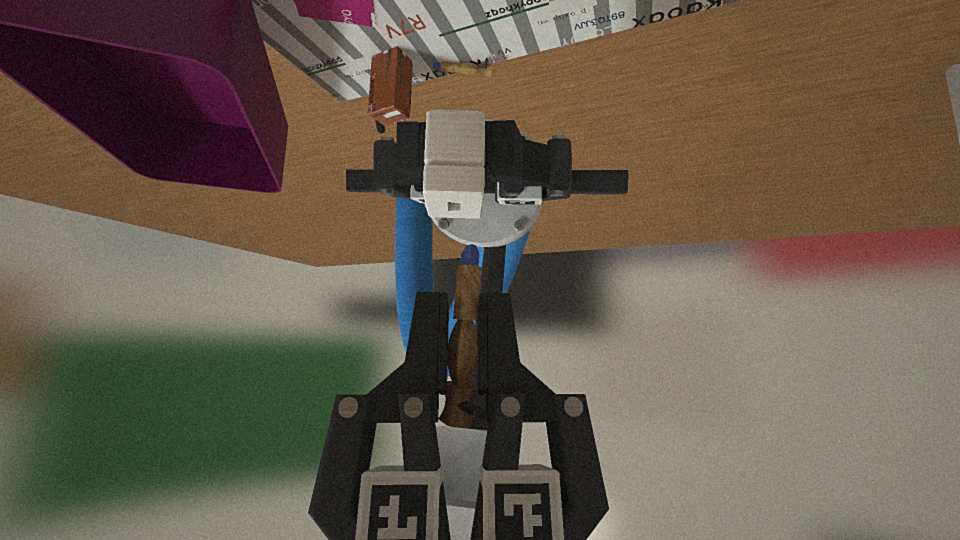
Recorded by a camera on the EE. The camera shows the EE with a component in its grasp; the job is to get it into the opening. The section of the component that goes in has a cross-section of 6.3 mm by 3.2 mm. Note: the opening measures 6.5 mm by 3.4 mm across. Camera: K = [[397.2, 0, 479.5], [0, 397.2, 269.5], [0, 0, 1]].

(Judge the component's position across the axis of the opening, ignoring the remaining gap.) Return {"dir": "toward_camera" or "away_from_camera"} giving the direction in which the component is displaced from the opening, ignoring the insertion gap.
{"dir": "away_from_camera"}

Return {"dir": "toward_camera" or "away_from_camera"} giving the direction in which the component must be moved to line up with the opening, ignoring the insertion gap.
{"dir": "toward_camera"}

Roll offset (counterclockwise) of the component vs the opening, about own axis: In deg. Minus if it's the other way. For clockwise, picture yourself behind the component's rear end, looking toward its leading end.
-25

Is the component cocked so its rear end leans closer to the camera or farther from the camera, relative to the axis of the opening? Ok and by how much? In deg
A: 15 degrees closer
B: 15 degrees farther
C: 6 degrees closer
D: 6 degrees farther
D

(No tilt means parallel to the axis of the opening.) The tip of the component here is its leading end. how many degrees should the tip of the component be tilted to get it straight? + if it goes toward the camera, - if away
-6°

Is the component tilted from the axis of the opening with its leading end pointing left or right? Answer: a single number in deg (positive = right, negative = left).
+3

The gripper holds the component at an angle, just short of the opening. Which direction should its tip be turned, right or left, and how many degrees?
Left, 3 degrees
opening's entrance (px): (454, 206)
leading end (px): (471, 245)
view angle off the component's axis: 80 degrees
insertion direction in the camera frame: [0.01, -0.98, 0.22]
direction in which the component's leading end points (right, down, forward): [0.08, -0.99, 0.12]
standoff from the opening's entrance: 8.1 mm
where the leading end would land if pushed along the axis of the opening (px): (471, 218)
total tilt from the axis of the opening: 7 degrees
